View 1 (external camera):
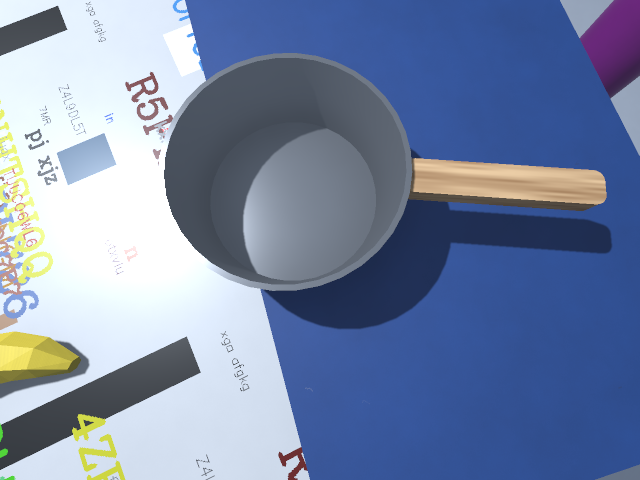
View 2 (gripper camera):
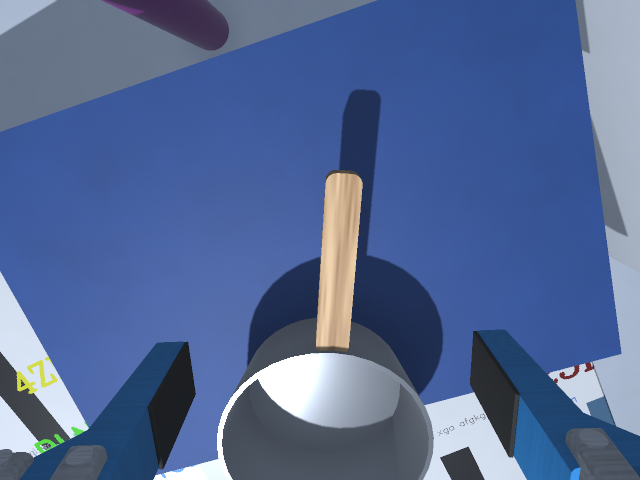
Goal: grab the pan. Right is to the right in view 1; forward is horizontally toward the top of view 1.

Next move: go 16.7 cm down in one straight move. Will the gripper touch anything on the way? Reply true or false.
false
